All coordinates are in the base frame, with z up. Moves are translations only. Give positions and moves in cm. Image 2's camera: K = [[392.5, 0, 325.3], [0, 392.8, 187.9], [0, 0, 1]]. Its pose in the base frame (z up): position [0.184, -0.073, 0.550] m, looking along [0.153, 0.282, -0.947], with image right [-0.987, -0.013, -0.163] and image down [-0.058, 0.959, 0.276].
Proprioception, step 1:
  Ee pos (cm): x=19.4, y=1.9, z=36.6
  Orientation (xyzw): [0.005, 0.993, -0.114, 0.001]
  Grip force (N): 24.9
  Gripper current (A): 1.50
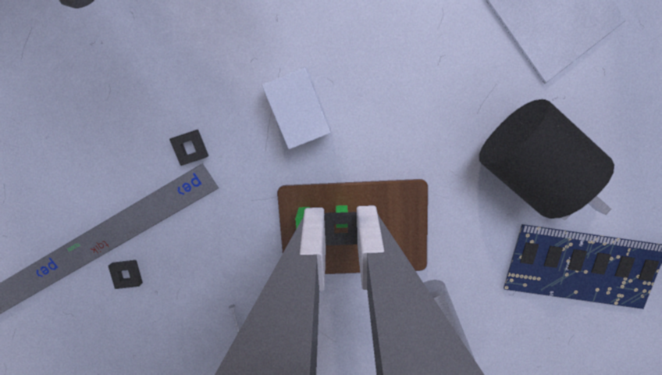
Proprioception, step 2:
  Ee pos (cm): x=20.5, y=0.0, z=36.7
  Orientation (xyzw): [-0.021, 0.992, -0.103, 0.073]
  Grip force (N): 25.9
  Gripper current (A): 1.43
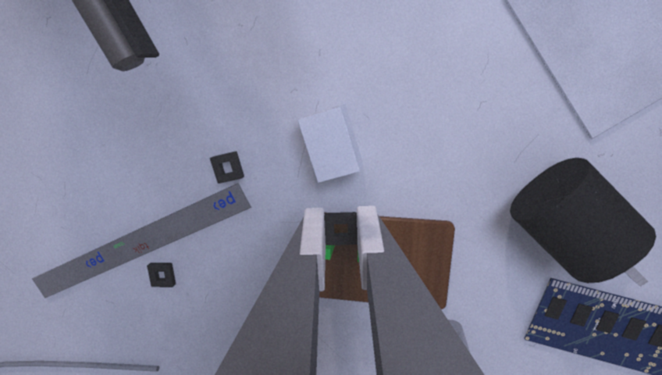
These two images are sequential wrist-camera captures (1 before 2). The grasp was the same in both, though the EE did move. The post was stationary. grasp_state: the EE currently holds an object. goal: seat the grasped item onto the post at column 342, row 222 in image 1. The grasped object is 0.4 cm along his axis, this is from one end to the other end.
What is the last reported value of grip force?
25.9 N
